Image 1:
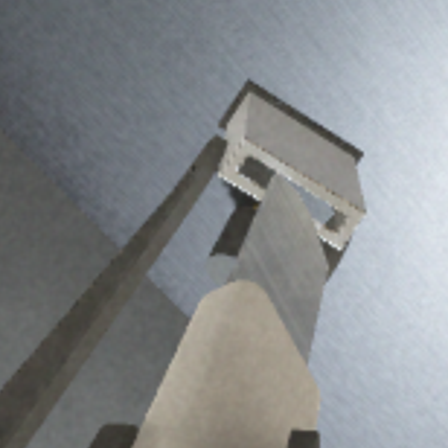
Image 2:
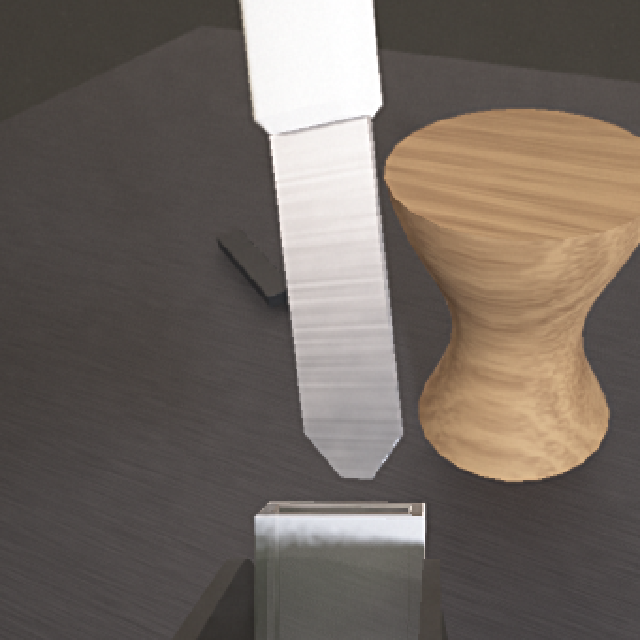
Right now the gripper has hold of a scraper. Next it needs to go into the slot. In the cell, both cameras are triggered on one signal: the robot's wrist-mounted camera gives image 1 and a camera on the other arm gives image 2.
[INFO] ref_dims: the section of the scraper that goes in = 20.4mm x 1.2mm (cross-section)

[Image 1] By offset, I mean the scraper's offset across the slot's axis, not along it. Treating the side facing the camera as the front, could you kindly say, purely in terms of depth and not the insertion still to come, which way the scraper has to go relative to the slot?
Toward the front
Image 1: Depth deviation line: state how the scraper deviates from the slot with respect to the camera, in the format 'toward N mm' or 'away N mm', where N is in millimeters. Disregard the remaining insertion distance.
away 1.0 mm
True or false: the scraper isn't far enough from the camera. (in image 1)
False
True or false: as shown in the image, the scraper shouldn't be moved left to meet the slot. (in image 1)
False
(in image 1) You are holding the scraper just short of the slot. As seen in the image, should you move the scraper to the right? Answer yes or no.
No
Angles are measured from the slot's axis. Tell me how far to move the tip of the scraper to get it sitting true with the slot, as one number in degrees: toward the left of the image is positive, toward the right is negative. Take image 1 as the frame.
7°
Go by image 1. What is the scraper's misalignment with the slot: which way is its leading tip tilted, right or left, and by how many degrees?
Right, 7 degrees
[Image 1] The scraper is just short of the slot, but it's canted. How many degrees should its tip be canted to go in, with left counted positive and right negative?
+7°
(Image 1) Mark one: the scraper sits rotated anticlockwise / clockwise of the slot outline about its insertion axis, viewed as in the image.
clockwise
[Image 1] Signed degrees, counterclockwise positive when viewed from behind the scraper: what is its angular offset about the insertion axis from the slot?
-29
